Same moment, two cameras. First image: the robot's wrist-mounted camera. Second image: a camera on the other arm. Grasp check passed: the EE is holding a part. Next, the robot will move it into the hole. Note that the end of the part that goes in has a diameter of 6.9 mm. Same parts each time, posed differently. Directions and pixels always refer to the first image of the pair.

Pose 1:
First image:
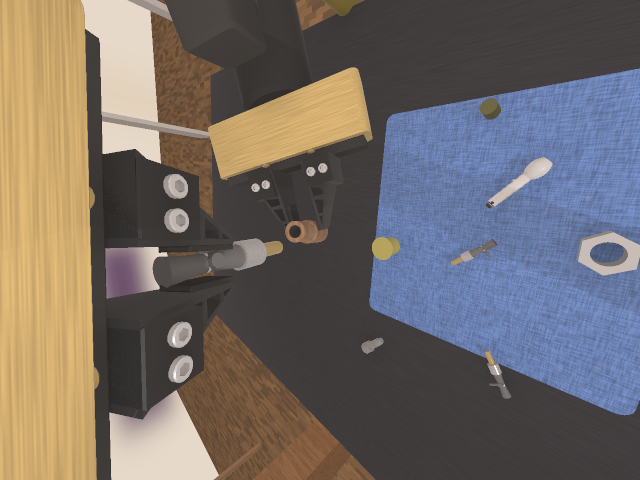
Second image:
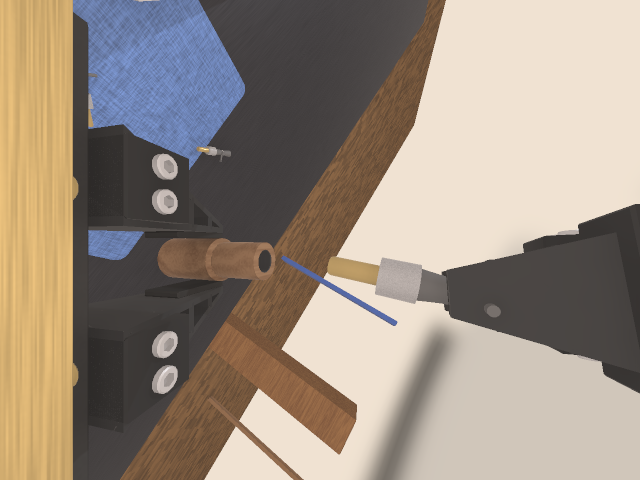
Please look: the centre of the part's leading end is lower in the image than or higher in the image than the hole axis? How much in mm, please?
Lower, 8 mm
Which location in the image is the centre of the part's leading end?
[278, 246]
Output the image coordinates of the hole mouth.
[294, 231]

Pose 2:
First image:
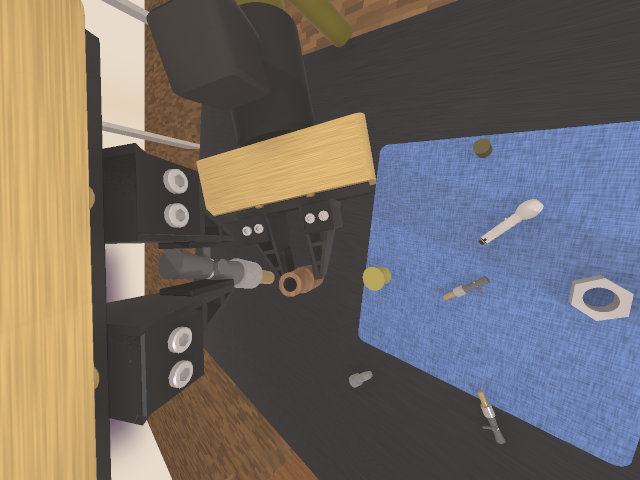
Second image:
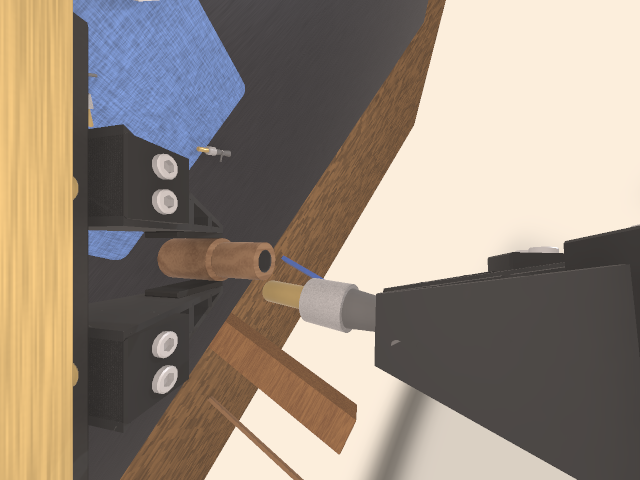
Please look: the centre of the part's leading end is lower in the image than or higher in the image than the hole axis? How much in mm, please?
Higher, 7 mm
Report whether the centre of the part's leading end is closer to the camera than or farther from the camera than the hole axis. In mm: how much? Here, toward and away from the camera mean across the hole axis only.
Farther, 8 mm
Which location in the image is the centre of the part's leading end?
[269, 277]
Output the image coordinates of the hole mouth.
[290, 284]

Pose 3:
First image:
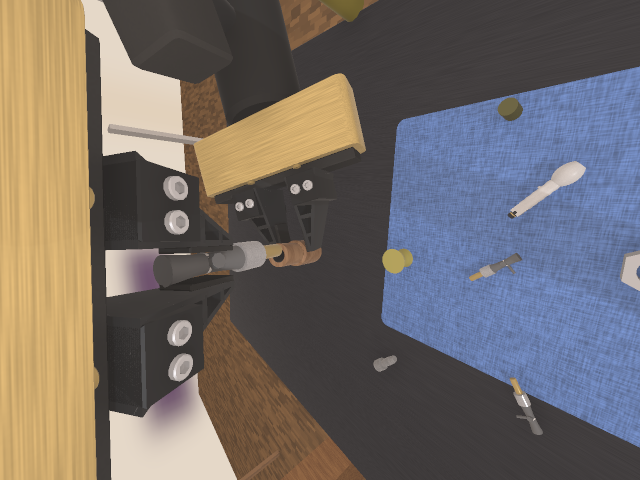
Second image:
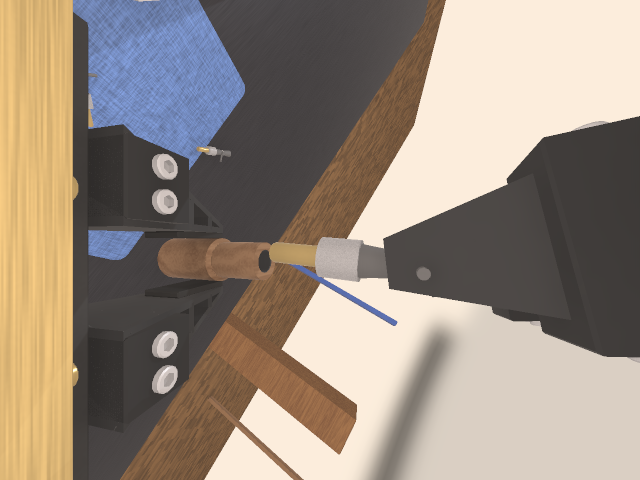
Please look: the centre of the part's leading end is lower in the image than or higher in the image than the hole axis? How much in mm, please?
Higher, 3 mm
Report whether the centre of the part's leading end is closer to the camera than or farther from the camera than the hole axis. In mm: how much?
Closer, 3 mm
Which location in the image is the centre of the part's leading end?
[277, 249]
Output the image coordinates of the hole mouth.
[278, 255]

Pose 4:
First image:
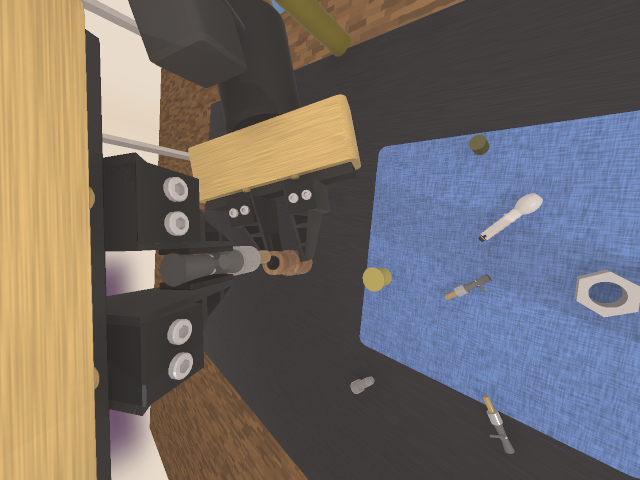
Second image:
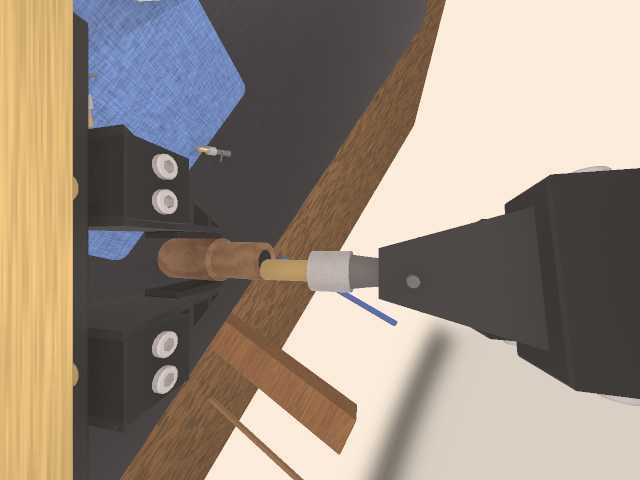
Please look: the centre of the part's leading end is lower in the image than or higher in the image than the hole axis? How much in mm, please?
Higher, 4 mm
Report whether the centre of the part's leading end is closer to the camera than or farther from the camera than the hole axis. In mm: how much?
Farther, 3 mm
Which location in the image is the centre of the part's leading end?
[266, 256]
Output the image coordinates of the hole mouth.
[272, 262]

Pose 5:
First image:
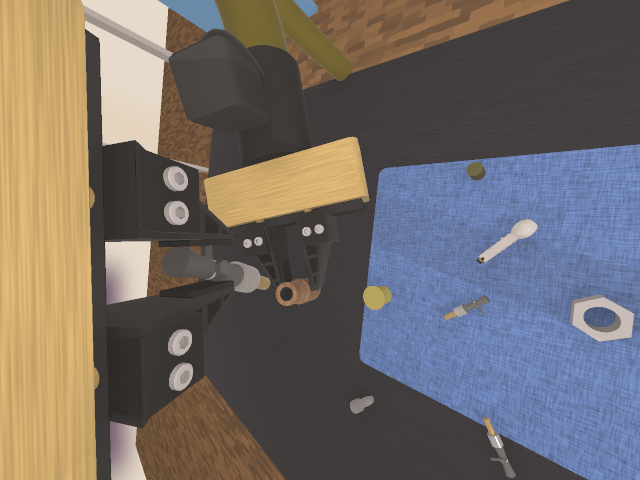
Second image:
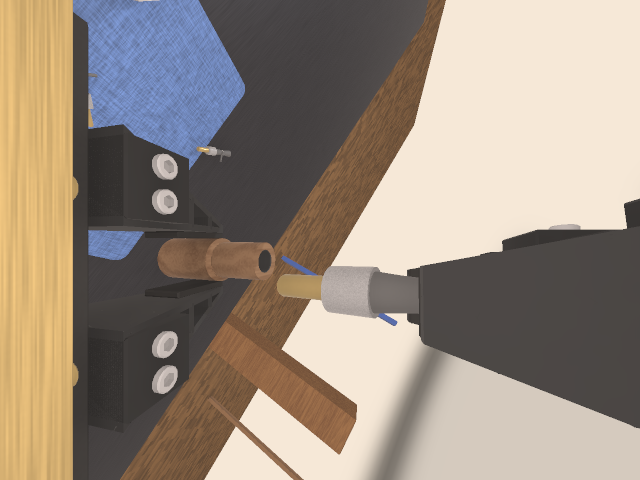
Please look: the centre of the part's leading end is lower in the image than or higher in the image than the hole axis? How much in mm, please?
Higher, 7 mm
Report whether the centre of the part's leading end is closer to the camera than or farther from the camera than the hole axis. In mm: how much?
Farther, 6 mm
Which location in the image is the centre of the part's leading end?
[265, 283]
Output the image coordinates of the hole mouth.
[286, 294]
